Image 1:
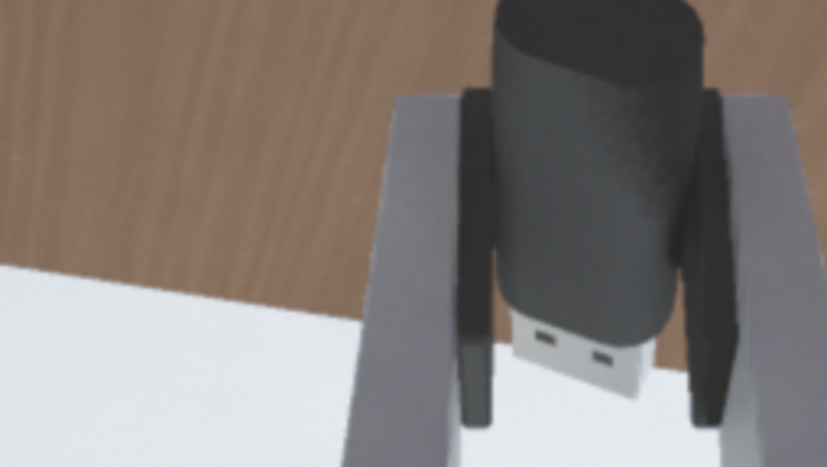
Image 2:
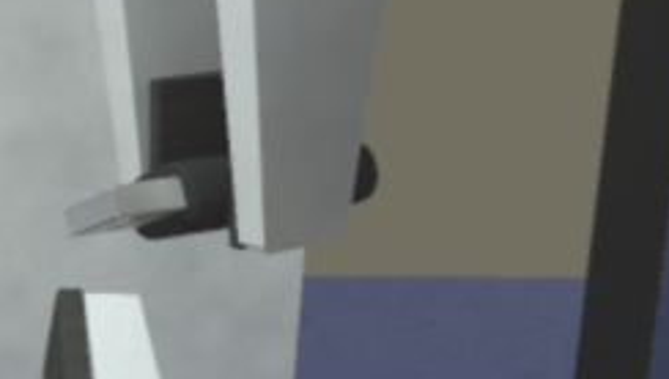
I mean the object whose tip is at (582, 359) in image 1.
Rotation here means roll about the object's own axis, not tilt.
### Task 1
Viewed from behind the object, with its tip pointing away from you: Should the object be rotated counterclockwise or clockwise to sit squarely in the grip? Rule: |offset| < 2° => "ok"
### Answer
Counterclockwise
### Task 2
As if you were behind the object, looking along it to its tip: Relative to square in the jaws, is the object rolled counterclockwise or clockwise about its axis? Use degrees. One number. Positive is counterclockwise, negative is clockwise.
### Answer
-23
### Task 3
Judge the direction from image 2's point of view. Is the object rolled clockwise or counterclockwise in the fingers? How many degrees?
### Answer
Counterclockwise, 23°
